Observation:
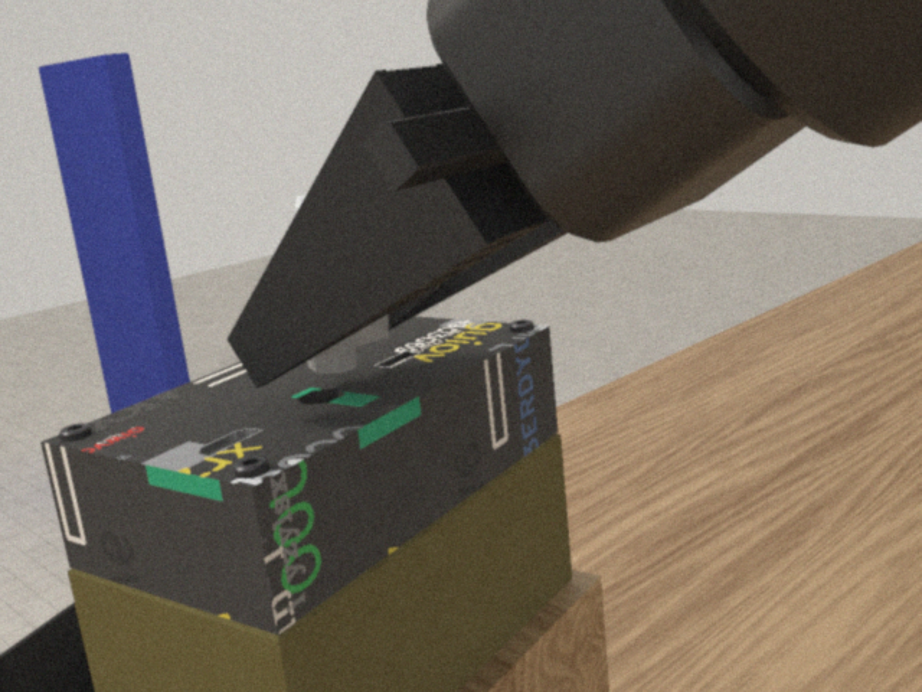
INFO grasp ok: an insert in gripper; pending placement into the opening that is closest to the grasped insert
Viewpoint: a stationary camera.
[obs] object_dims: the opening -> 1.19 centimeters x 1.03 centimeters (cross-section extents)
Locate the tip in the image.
[332, 368]

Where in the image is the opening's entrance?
[320, 396]

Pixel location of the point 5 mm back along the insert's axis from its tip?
[331, 347]

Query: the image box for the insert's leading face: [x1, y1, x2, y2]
[309, 362, 354, 373]

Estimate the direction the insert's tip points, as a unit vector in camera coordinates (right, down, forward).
[-0.01, 0.97, 0.23]

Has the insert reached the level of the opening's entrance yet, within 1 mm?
no

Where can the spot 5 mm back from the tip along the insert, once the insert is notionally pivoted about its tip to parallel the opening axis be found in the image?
[329, 347]

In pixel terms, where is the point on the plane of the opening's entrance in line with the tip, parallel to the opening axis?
[334, 387]

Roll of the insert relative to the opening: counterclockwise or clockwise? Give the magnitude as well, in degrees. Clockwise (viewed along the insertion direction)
0 degrees

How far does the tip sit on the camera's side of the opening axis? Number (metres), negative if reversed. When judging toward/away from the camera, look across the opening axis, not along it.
-0.0051

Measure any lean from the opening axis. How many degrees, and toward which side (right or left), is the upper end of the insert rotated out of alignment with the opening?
7° to the right

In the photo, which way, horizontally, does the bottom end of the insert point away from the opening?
Left
